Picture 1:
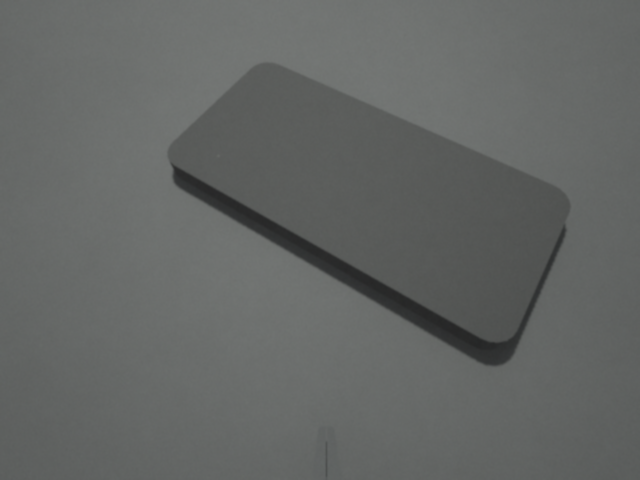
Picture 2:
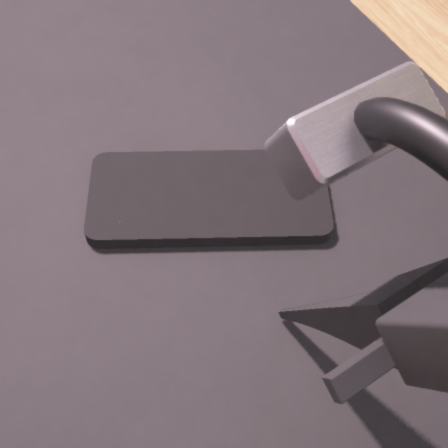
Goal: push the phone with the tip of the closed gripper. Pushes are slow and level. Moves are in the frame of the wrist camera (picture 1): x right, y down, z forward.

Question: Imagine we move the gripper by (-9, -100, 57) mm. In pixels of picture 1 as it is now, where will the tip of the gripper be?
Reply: (302, 132)

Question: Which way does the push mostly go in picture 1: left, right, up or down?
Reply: up

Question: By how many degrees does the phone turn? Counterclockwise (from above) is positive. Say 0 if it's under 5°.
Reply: -30
